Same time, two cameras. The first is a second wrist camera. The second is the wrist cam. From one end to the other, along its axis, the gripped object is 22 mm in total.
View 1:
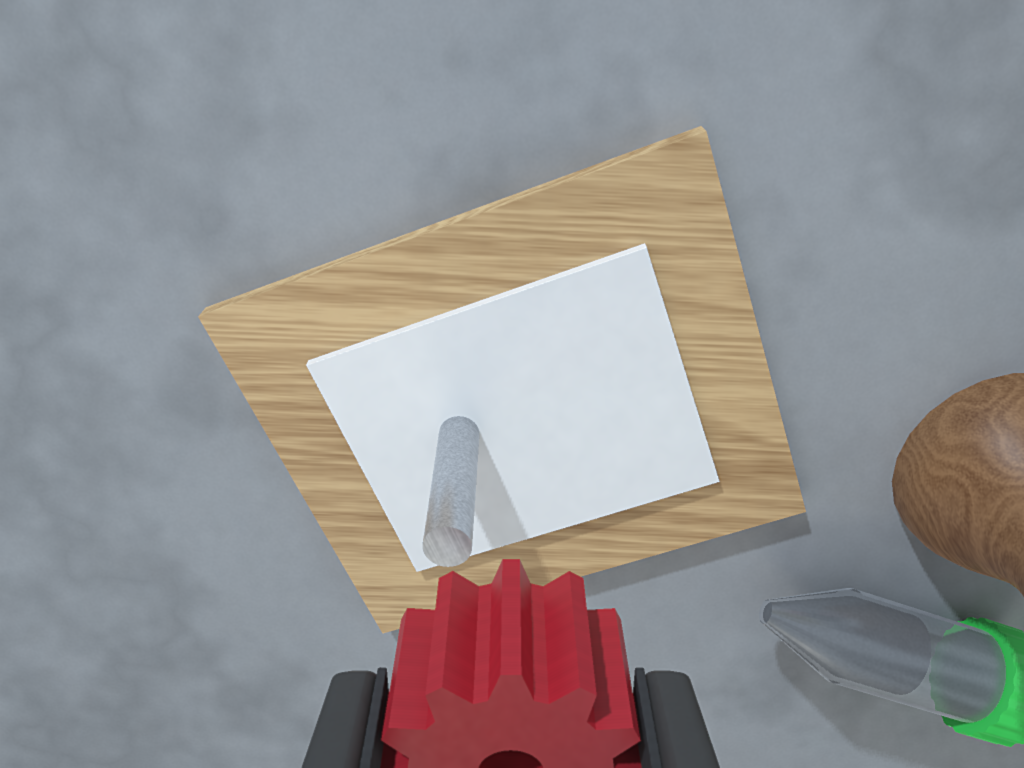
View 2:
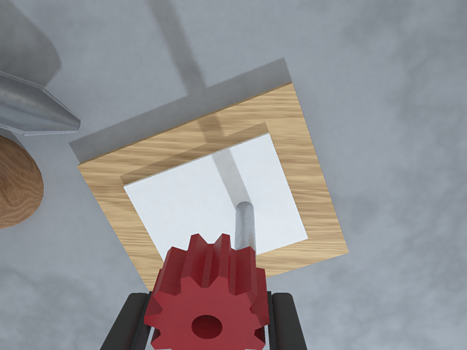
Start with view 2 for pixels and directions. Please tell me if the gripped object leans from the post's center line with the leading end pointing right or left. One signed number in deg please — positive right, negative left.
0.0
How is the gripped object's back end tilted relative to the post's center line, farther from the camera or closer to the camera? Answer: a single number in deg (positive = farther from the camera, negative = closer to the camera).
0.0
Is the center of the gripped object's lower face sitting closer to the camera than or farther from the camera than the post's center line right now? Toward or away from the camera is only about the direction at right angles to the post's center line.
Closer
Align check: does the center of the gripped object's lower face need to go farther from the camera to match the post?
Yes
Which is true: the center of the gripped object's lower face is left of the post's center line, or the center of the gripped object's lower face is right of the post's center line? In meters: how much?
Left, 0.0114 m
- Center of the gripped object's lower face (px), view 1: [510, 650]
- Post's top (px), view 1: [447, 547]
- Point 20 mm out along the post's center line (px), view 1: [438, 628]
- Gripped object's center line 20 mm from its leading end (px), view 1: [510, 757]
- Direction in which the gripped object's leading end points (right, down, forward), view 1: [0.00, -0.46, 0.89]
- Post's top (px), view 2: [245, 255]
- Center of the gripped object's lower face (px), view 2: [212, 278]
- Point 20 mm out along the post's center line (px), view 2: [245, 288]
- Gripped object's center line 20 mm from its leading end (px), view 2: [207, 320]
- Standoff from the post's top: 0.0202 m
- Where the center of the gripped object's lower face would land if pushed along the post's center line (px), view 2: [216, 245]
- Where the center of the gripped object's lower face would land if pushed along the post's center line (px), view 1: [511, 566]
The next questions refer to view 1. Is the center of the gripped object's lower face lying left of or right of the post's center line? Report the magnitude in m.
Right, 0.0114 m
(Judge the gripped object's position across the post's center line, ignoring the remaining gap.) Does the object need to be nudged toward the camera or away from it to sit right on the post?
Toward it
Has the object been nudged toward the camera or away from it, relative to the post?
Away from it
